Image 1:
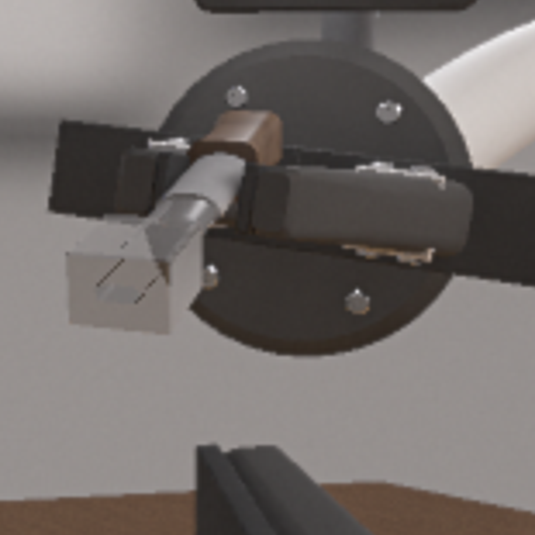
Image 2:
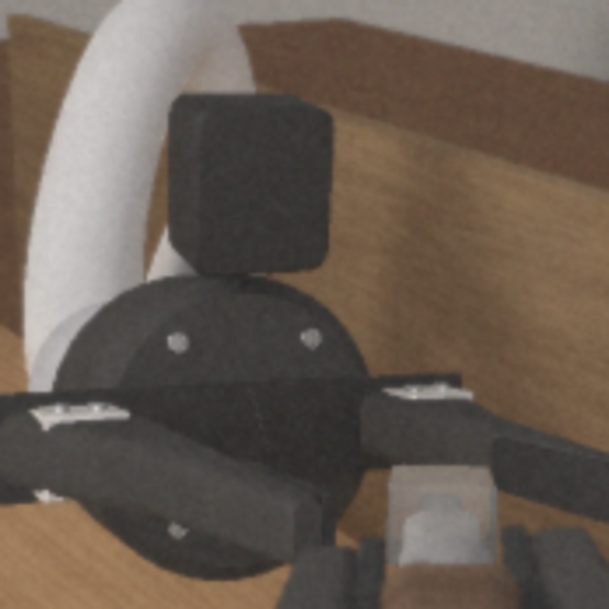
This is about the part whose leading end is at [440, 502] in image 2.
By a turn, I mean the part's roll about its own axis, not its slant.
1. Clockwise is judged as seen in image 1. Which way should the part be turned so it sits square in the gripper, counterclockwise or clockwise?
clockwise
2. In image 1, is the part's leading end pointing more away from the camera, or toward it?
toward
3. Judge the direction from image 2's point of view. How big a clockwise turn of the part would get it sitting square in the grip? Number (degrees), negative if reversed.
-5
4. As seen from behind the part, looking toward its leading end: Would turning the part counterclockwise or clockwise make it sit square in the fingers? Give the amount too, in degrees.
counterclockwise, 5°
